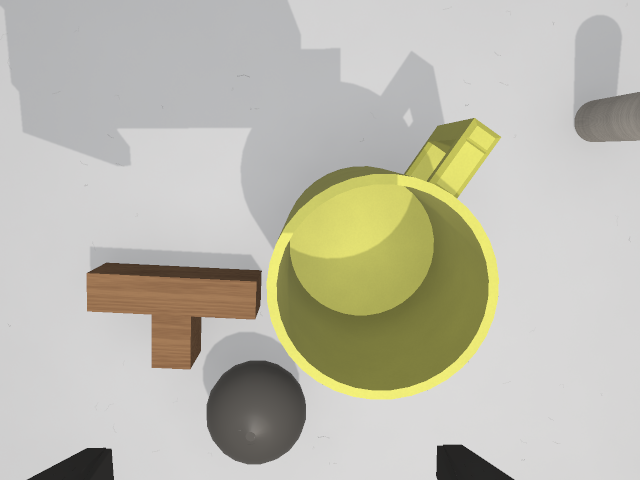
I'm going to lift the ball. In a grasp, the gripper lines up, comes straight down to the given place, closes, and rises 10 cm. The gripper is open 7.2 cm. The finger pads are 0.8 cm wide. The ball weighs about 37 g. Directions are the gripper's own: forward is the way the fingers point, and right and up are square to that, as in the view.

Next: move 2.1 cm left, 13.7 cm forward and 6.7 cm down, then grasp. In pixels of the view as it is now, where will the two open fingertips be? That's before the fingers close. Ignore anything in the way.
(183, 431) and (329, 430)

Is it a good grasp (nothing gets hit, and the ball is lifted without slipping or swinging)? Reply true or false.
true

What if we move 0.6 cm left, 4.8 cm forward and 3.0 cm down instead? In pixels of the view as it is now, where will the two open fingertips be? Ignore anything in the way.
(156, 463) and (382, 460)

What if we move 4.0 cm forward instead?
(163, 386) and (407, 384)
